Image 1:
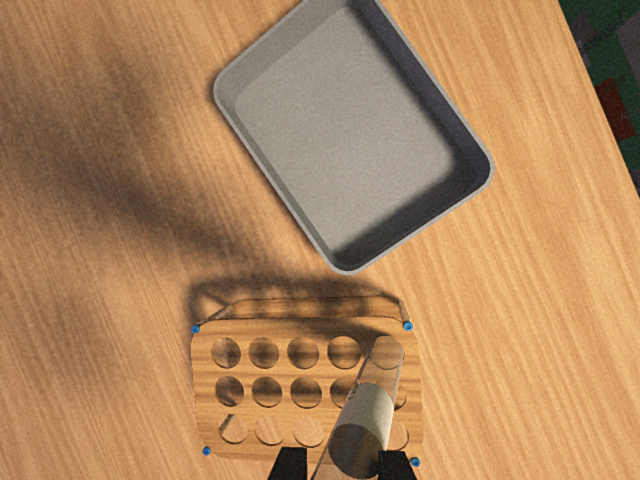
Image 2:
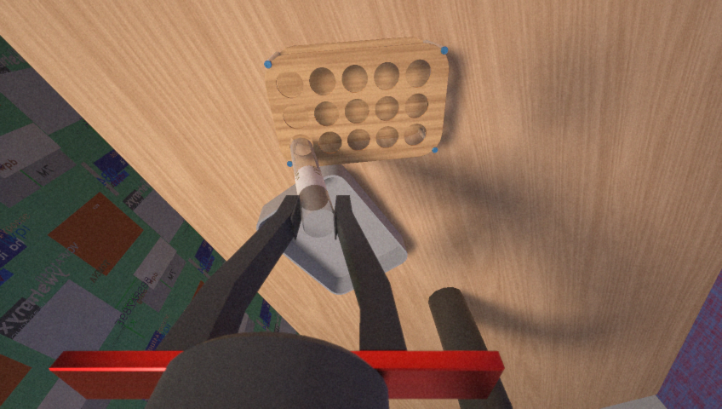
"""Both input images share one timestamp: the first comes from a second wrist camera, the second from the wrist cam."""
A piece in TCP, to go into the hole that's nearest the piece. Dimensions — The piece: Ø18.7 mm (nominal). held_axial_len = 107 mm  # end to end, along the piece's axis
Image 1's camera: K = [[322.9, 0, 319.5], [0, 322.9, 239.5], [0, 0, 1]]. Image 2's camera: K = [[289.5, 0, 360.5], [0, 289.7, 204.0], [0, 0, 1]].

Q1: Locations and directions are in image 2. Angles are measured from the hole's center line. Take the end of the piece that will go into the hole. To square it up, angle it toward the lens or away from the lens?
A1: Toward the lens
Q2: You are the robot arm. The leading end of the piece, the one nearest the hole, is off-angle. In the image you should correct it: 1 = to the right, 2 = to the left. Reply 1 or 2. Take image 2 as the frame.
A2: 1
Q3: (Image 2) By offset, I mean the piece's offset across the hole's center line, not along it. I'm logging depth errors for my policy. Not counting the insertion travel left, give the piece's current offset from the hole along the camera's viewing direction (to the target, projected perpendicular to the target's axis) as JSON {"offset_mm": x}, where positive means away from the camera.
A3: {"offset_mm": 1.5}
